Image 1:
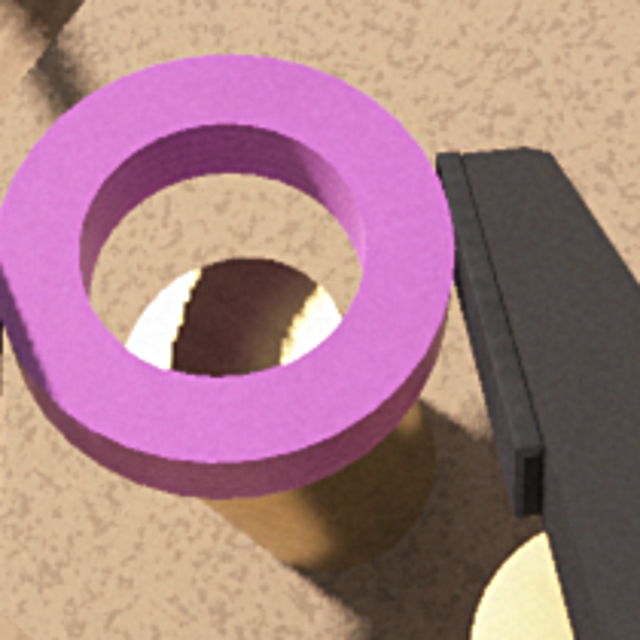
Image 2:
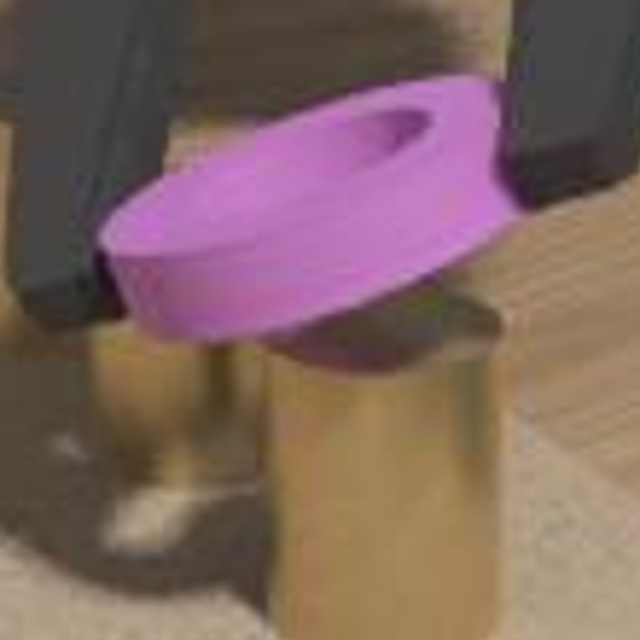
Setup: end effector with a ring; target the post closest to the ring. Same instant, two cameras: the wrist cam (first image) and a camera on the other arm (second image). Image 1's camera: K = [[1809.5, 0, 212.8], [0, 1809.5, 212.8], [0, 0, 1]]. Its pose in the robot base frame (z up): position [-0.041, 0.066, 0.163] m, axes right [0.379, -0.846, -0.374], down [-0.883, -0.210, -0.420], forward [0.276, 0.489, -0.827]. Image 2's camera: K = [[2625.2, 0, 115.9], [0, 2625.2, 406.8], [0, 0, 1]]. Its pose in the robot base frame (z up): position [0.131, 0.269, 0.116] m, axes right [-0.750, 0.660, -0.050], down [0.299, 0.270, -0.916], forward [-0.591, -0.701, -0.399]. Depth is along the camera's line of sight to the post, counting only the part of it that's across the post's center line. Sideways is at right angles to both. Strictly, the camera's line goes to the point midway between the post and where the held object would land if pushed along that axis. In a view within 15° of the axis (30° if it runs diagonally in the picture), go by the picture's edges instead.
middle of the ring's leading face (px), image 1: (226, 292)
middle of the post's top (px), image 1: (230, 368)
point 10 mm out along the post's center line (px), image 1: (182, 322)
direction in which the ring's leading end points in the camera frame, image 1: [0.06, 0.49, 0.87]
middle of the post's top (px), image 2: (381, 327)
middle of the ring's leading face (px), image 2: (335, 250)
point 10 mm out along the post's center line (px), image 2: (380, 209)
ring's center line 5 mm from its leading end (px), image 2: (313, 192)
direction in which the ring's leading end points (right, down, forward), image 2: [0.36, 0.89, 0.29]
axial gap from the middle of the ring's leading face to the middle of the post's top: 7.5 mm
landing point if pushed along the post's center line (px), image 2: (336, 337)
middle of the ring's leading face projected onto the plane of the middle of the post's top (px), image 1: (261, 327)

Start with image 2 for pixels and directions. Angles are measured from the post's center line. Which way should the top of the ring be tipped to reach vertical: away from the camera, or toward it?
toward

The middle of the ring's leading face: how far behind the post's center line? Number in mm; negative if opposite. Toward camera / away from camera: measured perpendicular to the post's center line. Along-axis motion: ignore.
-2.1

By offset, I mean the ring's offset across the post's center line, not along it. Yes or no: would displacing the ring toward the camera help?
No

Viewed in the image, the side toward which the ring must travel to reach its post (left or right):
Right
